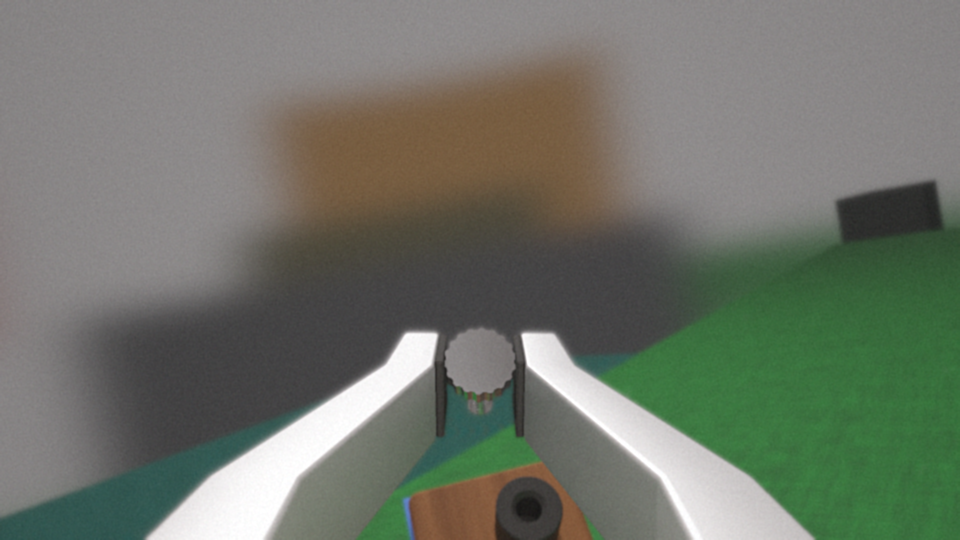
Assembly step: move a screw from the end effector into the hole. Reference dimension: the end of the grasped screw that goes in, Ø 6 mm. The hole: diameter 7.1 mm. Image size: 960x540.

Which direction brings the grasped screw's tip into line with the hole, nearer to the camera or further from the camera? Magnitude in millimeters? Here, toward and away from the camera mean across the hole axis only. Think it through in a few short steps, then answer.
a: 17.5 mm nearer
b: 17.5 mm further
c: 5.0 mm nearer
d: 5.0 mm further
Leading end at (480,403), hole at (529,507)
Gap along the axis ≈ 41.9 mm
Pushed straight in, it lands at (479,485)
Its miss has a component of 17.5 px further from the camera
Scale that way ≈ 3.52 px/mm
Offset = 17.5 / 3.52 = 5.0 mm
Answer: c
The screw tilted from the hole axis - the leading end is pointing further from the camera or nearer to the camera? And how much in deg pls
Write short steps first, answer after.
If it were straight, the screw would be seen about 32° from end-on
It's seen about 20° from end-on
Its back end leans 32 - 20 = 12° nearer to the camera, so its leading end points further from the camera
Answer: Further, 12°
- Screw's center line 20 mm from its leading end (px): (480,368)
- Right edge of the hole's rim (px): (542,508)
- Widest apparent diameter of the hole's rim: 27 px
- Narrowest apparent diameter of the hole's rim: 25 px
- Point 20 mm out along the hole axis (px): (534,473)
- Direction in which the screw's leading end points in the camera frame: [0.00, 0.53, 0.85]
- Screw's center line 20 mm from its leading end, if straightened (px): (480,351)
